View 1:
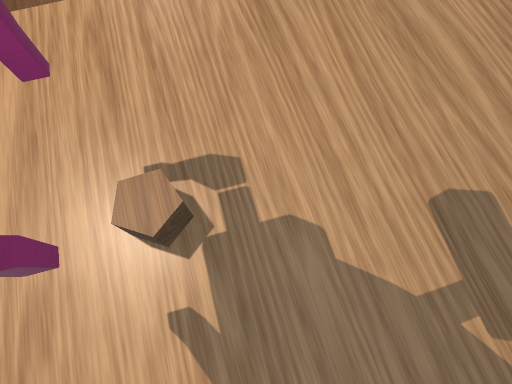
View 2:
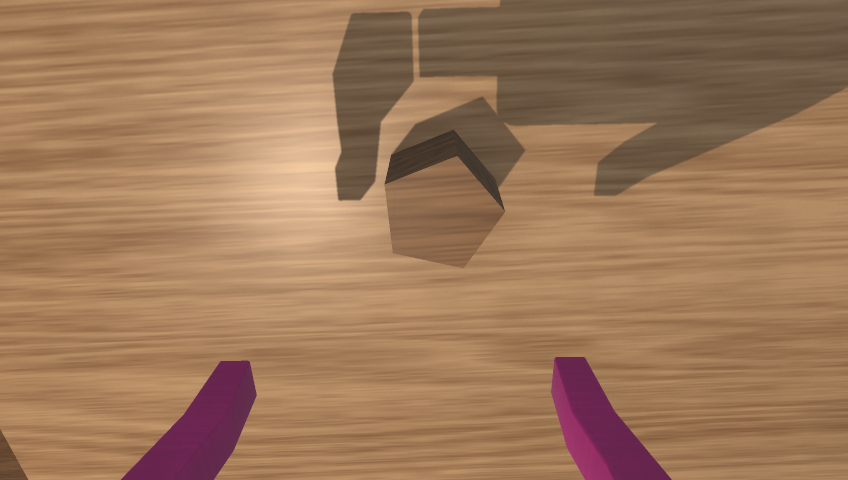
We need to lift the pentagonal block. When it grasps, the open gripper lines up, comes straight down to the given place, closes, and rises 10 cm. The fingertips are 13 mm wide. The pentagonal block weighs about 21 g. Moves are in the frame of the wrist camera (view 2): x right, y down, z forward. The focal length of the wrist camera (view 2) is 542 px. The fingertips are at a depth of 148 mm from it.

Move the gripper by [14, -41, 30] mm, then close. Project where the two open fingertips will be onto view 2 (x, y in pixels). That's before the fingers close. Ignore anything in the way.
[324, 231] and [574, 227]

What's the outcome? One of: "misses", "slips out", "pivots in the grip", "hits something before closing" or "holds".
misses

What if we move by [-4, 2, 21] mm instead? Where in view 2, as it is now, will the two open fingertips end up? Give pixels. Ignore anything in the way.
[262, 369] and [524, 366]

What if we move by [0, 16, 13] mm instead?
[267, 420] and [542, 417]

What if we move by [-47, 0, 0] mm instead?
[84, 379] and [381, 376]
